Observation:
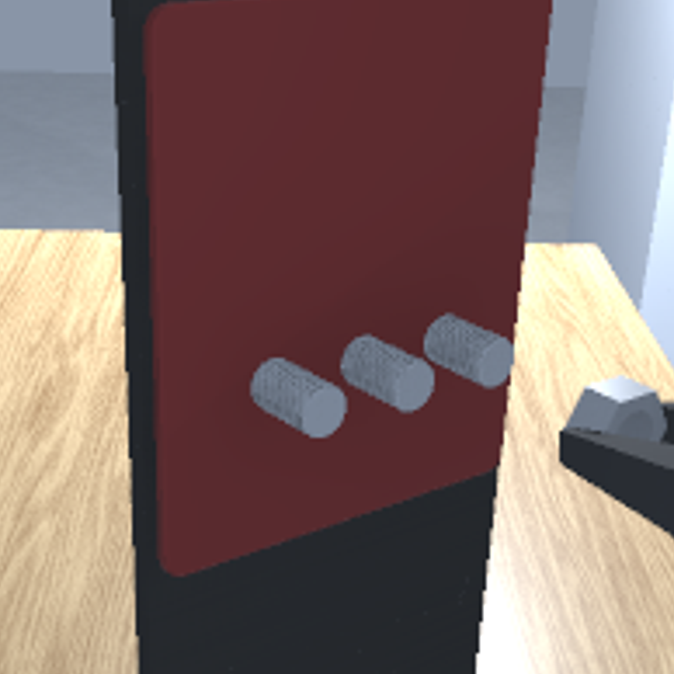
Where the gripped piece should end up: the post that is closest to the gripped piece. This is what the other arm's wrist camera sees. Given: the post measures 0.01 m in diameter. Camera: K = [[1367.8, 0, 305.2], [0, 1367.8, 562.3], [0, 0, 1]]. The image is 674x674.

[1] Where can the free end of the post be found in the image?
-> (497, 363)

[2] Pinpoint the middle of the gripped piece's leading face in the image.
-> (596, 421)

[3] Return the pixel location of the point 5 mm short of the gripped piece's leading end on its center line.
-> (617, 431)

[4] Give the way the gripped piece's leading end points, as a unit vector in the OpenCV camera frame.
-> [-0.59, -0.42, 0.68]

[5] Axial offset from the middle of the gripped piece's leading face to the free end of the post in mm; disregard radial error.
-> 27 mm

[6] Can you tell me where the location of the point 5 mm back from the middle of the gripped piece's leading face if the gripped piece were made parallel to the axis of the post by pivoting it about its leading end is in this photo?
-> (617, 431)

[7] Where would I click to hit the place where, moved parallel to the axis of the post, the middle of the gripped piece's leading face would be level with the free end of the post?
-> (492, 373)
